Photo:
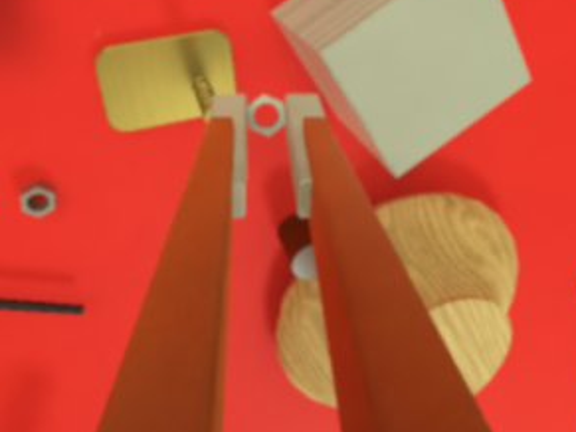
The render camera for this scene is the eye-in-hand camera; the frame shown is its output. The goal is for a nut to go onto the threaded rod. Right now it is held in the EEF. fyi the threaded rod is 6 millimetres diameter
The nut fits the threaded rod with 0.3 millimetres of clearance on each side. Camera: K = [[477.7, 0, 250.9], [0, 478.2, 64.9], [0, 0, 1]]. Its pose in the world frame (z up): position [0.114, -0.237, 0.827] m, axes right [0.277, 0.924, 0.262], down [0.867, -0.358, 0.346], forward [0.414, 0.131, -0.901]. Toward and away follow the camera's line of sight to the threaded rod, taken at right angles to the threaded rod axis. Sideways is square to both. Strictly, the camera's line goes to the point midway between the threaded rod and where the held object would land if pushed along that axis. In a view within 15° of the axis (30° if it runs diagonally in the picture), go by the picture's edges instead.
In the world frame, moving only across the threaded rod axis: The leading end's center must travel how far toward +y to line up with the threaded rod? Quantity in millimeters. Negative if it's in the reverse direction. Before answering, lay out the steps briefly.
Move to the right ≈ -12.7 mm, along [-0.14, 0.99, 0.00]
Move further from the camera ≈ -3.9 mm, along [0.99, 0.14, 0.00]
y: -12.7 × 0.99 + -3.9 × 0.14 = -13.1 mm
=> -13.1
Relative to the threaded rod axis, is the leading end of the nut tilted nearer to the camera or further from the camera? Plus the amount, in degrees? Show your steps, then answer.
If it were straight, the nut would be seen about 31° from end-on
It's seen about 5° from end-on
Its rear end leans 31 - 5 = 26° nearer to the camera, so its leading end points further from the camera
=> 26° further
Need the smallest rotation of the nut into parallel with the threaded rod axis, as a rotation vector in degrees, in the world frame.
[-8, 25, 0]
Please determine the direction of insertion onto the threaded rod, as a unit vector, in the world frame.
[0.00, 0.00, -1.00]
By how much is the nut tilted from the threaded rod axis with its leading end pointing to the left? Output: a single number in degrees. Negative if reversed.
-4
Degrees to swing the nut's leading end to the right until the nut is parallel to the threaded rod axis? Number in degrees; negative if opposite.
-4
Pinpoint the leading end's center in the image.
[265, 113]
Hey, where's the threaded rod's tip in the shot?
[214, 116]
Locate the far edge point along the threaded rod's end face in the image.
[219, 124]
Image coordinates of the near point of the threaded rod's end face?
[210, 108]
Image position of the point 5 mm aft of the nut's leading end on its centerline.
[266, 115]
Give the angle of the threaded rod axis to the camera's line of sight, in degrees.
29
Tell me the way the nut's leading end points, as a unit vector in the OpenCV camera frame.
[0.00, 0.01, 1.00]
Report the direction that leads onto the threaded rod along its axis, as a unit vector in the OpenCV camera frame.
[-0.26, -0.35, 0.90]
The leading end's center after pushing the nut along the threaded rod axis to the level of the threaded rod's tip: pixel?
[260, 105]
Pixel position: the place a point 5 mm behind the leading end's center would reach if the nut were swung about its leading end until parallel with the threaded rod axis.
[271, 122]
